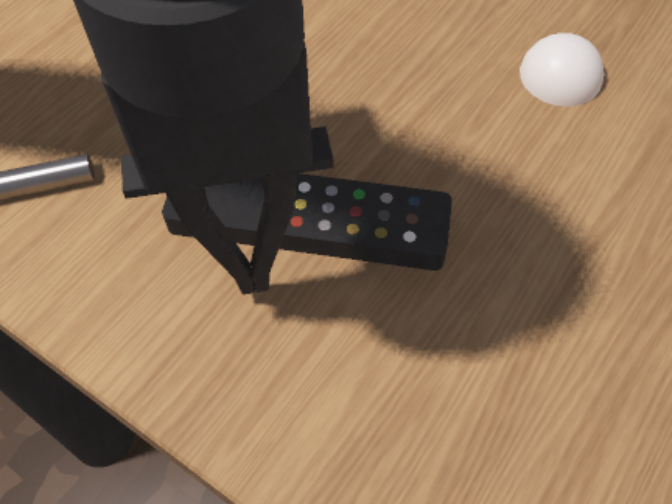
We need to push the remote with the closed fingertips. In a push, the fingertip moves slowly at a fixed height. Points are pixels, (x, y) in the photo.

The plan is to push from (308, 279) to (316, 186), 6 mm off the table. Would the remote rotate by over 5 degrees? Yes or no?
Yes
